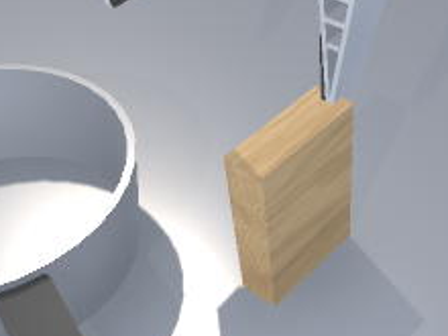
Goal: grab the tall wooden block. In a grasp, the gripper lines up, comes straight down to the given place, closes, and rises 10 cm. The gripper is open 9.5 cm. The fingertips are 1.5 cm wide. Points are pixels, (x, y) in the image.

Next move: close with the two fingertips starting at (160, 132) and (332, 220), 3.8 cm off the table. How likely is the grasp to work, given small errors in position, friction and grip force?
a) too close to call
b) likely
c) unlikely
b
